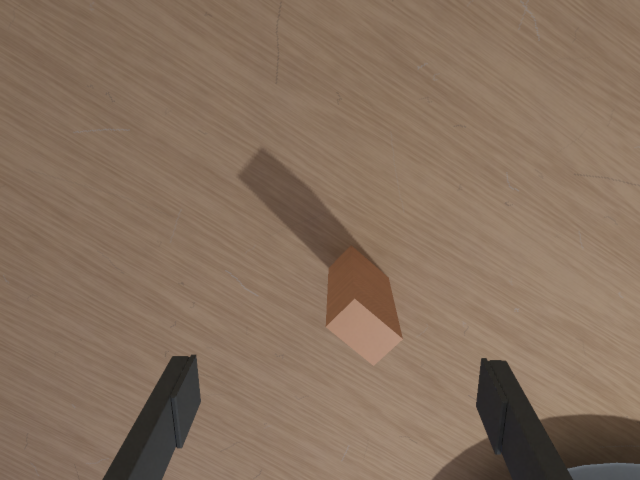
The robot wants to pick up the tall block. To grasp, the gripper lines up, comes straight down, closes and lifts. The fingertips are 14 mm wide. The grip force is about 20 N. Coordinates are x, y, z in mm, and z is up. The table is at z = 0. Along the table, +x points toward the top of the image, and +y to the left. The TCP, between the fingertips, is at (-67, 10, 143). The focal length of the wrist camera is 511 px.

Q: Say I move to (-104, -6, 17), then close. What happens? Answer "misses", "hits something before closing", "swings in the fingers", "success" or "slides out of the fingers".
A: success

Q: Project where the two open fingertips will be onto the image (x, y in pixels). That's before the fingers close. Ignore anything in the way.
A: (300, 296) and (436, 297)

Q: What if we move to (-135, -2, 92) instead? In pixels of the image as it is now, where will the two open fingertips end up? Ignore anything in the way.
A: (276, 453) and (456, 457)

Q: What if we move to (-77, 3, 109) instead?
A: (250, 343) and (467, 345)

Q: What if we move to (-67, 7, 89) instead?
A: (248, 287) and (446, 288)

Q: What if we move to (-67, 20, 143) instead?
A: (160, 377) and (438, 381)

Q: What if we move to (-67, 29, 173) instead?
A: (61, 467) and (417, 474)

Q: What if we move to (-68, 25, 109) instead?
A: (178, 318) and (399, 320)

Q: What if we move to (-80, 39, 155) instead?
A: (68, 454) and (360, 460)

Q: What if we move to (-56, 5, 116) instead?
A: (237, 293) and (474, 295)
